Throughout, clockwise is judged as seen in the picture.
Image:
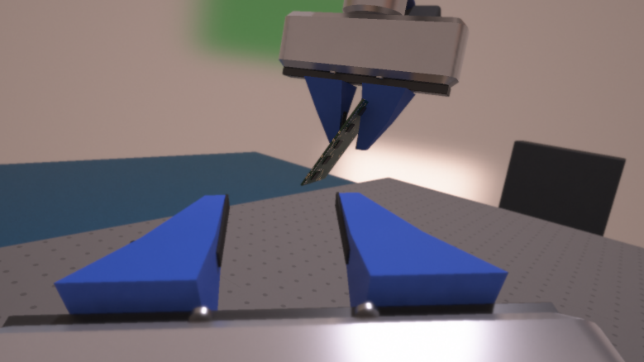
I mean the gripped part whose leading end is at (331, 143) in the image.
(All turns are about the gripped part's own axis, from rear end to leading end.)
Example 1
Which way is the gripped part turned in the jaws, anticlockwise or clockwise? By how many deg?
clockwise, 26°
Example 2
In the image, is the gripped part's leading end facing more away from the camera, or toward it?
toward
